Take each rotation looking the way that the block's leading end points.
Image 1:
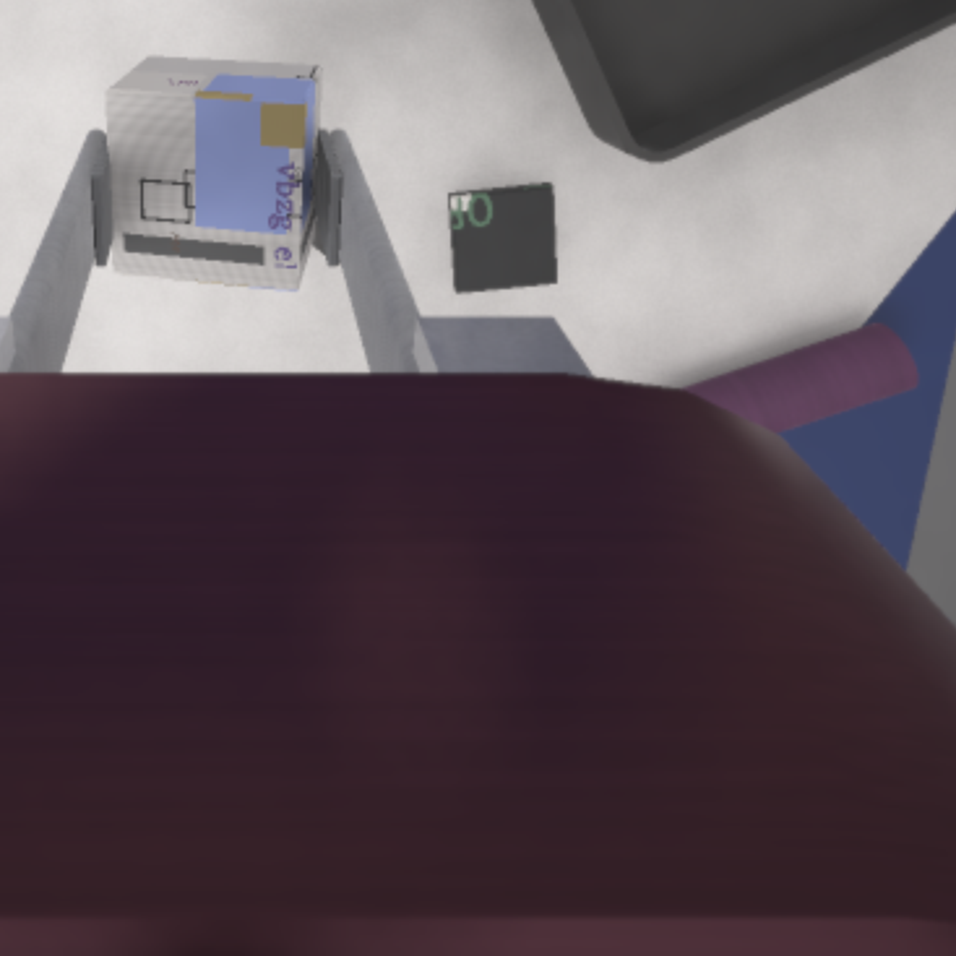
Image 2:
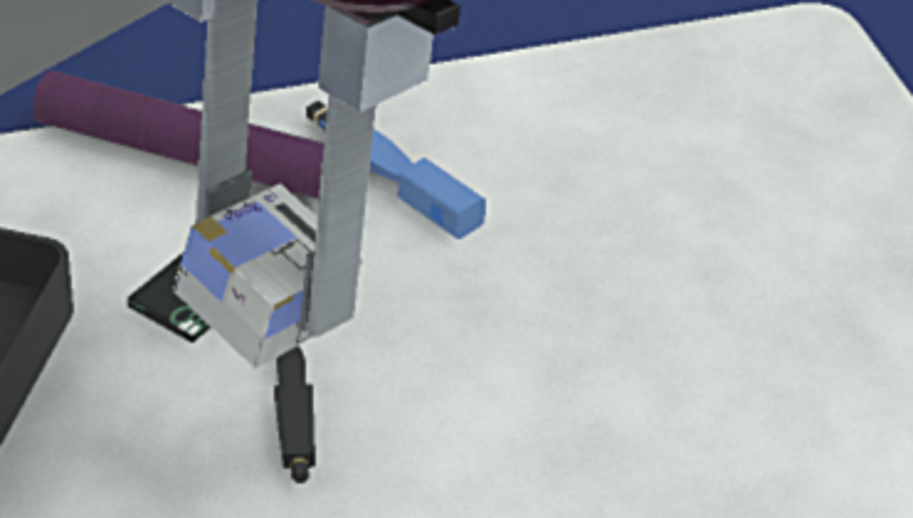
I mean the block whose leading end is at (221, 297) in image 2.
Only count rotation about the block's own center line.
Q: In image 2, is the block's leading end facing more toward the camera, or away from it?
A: Toward
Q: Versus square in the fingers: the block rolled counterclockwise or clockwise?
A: Counterclockwise
